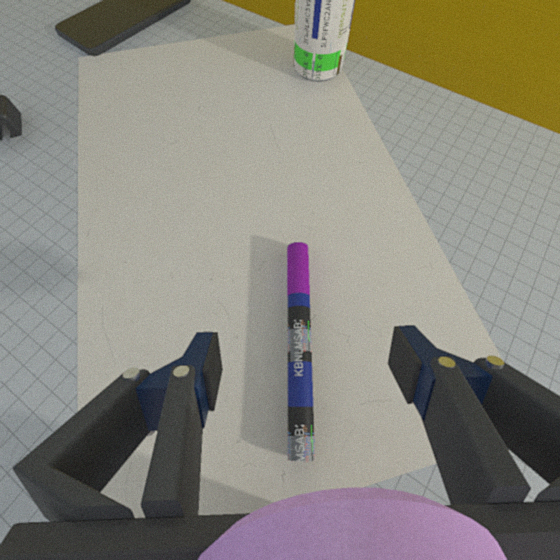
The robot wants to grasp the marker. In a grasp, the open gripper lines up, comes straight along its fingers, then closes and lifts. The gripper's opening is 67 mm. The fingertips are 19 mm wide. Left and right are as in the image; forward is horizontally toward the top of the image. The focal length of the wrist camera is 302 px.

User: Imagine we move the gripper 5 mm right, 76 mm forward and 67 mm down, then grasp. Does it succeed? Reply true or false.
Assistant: false

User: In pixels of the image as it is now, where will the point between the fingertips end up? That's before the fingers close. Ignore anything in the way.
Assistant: (301, 257)

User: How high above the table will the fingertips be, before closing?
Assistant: 22 mm

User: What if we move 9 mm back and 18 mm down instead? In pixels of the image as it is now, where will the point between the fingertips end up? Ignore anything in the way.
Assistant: (303, 375)

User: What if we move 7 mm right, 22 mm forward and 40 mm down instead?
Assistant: (311, 322)

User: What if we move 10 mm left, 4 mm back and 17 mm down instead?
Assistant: (279, 364)

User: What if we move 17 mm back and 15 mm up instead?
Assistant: (311, 391)

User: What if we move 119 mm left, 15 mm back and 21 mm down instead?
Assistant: (30, 392)
